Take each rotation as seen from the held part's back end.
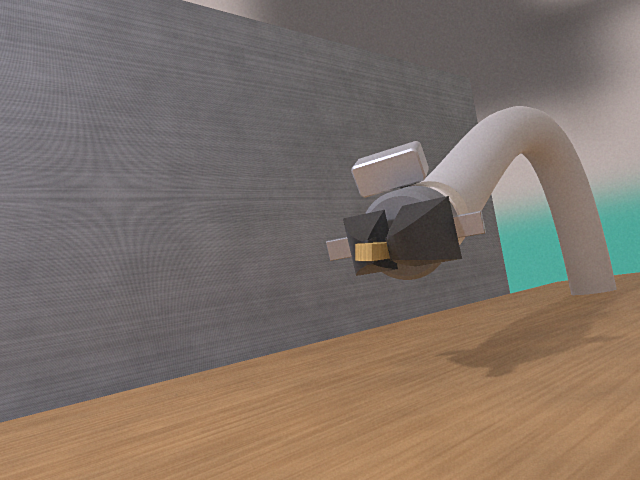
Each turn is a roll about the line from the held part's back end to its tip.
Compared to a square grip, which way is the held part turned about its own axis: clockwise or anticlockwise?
Anticlockwise
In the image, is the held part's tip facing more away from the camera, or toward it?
Toward
